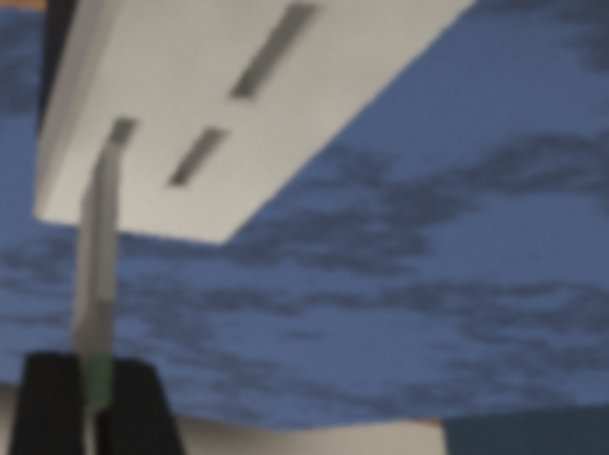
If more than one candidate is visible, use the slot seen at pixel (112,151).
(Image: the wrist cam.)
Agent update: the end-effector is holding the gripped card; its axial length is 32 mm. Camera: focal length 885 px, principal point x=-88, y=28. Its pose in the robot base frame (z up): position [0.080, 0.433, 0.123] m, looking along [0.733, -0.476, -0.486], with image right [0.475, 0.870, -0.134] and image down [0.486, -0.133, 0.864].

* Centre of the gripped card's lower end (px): x=99, y=173
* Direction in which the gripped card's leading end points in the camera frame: [0.15, -0.87, 0.47]
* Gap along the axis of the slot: 7.4 mm
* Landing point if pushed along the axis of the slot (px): x=101, y=125

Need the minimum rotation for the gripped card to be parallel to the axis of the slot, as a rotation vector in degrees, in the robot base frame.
[-1, 0, 0]

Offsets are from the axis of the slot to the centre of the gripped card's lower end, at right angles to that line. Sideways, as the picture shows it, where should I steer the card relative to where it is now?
Further right

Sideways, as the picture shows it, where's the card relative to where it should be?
Too far left

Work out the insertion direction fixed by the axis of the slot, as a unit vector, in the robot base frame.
[0.00, 0.00, -1.00]

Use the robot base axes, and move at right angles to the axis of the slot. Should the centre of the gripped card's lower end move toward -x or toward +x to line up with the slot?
+x

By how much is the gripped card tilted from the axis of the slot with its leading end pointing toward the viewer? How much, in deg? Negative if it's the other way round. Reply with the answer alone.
1

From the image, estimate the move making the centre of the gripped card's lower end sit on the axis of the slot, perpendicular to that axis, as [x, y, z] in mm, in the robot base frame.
[9.7, -1.4, 0.0]

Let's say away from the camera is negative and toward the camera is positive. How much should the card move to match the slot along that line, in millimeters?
-9.7 mm

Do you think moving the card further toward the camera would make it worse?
Yes
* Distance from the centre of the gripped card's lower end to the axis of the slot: 9.8 mm
